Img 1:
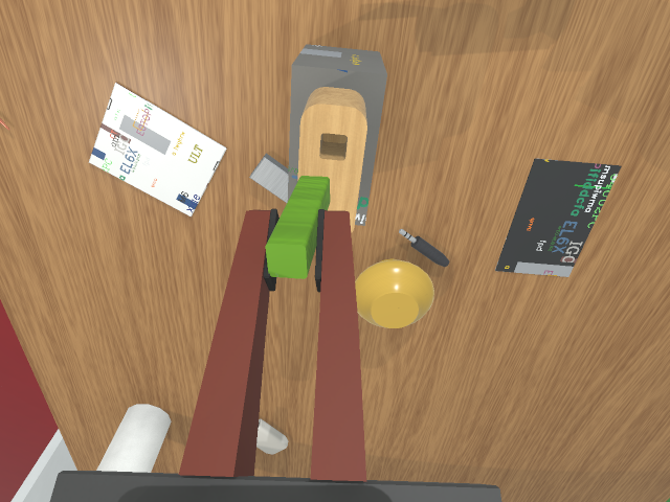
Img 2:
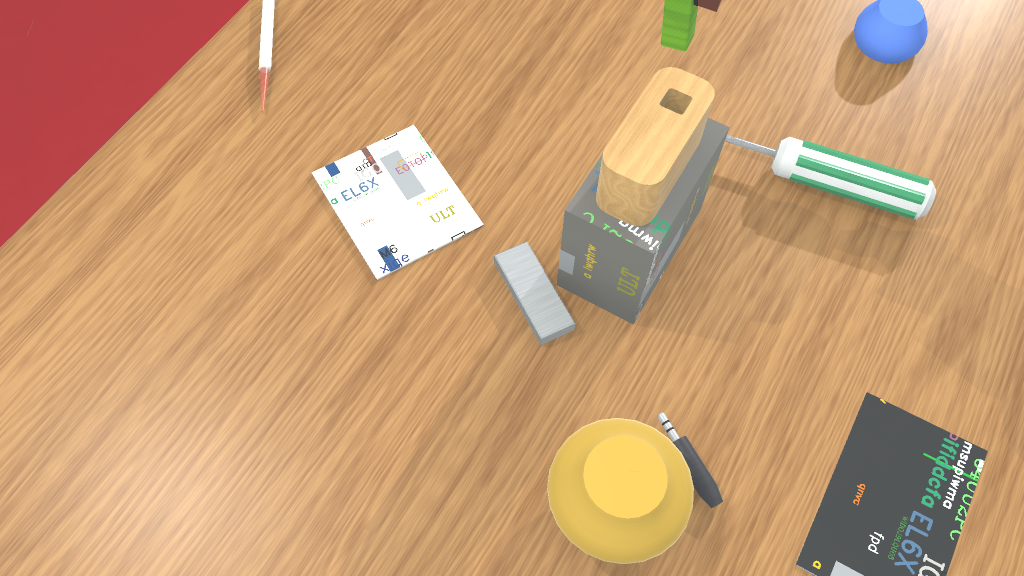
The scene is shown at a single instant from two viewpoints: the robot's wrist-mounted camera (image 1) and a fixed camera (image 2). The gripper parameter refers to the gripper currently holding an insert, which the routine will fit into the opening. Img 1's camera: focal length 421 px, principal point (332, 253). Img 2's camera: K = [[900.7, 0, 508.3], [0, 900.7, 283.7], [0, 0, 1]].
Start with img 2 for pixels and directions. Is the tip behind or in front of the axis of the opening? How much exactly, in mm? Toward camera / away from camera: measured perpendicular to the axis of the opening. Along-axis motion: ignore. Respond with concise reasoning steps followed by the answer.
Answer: Img 2: tip at (677, 39), opening at (676, 101)
Img 1: tip at (314, 190), opening at (333, 147)
Let g be the gap along the axis, d the offset away from img 2's camera, and s the offset to the right in img 2
s ≈ -5.1 mm
In img 2 it looks 21.5 mm out along the axis: 0.66 g + 0.75 d + 0.01 s = 21.5
In img 1 it looks 14.4 mm out along the axis: 0.33 g - 0.9 d - 0.27 s = 14.4
Solving: g = 34.7 mm, d = -1.8 mm
Final answer: 1.8 mm in front
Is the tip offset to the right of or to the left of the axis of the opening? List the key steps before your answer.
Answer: Tip at (677, 39), opening at (676, 101)
Gap along the axis ≈ 34.7 mm
Pushed straight in, it lands at (662, 101)
Its miss has a component of 12.8 px to the left
Scale that way ≈ 2.54 px/mm
Offset = 12.8 / 2.54 = 5.0 mm
Final answer: Left
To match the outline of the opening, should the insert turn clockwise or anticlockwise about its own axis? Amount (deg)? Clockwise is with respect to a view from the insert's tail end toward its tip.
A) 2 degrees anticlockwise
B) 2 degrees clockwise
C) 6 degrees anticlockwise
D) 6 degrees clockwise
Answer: D
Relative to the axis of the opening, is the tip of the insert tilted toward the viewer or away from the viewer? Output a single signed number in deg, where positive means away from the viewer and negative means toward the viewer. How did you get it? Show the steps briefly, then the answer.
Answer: If it were straight, the insert would be seen about 45° from end-on
It's seen about 46° from end-on
Its tail end leans 46 - 45 = 1° away from the viewer, so its tip points toward the viewer
Final answer: -1
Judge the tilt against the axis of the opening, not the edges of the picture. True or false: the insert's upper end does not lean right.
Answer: true
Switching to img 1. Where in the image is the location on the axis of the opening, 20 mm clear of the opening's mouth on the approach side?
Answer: (331, 166)
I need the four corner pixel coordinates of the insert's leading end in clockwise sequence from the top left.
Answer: (299, 175), (329, 176), (330, 204), (300, 203)
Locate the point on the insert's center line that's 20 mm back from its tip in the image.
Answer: (303, 219)
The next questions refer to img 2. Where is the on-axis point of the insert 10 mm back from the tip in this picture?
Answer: (679, 18)
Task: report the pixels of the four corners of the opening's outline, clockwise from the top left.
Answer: (669, 87), (693, 97), (682, 115), (658, 104)
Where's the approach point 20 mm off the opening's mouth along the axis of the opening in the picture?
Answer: (684, 66)
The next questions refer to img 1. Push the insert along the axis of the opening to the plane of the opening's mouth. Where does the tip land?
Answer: (321, 153)
